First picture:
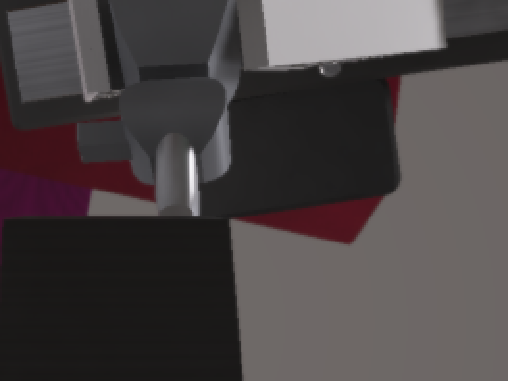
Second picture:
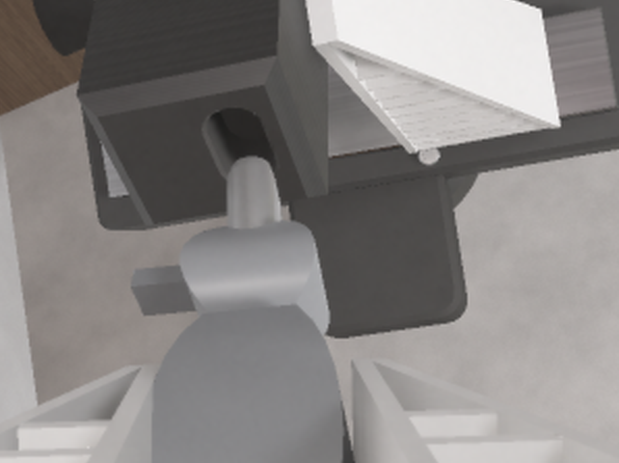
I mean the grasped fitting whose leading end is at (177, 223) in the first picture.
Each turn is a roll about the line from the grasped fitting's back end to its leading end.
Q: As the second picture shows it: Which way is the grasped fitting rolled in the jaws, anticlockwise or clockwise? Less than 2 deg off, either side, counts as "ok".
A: anticlockwise

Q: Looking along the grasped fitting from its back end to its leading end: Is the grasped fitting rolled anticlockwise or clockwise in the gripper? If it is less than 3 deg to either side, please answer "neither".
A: anticlockwise
